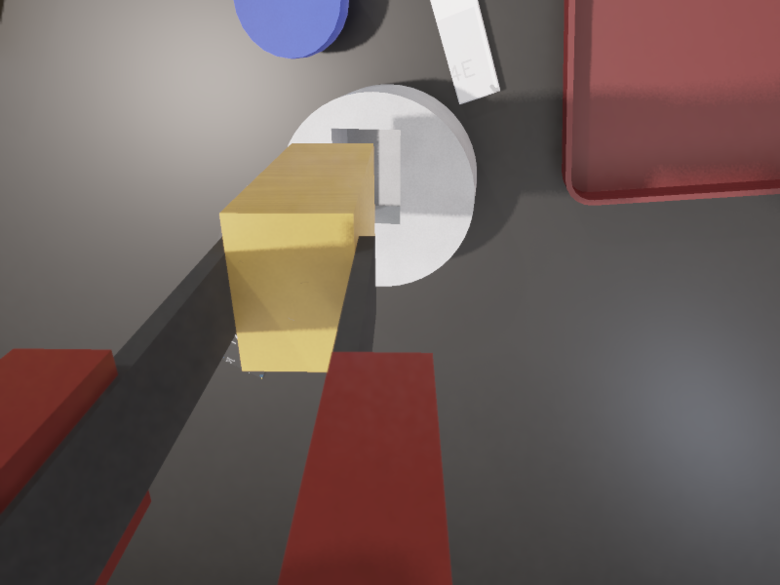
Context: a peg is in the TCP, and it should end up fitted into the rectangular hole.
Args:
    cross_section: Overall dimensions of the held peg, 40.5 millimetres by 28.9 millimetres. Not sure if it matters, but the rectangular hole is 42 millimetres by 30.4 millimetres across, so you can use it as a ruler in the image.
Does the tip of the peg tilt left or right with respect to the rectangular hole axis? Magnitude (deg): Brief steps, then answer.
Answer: Tip at (335, 199)
50 mm back along its center line: (314, 248)
If it were straight, that would be at (289, 247)
The difference has a component of 24.6 px right
At about 3.37 px/mm, that's 24.6 / 3.37 = 7.3 mm
Its back end leans asin(7.3 / 50) = 8° that way, so its tip points left
Final answer: 8° left
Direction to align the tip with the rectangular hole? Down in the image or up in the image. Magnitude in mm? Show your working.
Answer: Tip at (335, 199), rectangular hole at (366, 177)
Gap along the axis ≈ 46.0 mm
Pushed straight in, it lands at (362, 170)
Its miss has a component of 6.8 px up in the image
Scale that way ≈ 2.24 px/mm
Offset = 6.8 / 2.24 = 3.0 mm
Final answer: 3.0 mm down
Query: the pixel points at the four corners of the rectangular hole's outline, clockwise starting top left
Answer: (331, 128), (400, 129), (400, 224), (335, 221)
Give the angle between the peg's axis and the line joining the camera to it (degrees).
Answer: 17
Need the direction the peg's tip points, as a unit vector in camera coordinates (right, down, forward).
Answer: [0.03, -0.43, 0.90]
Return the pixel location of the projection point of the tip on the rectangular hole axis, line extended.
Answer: (340, 207)
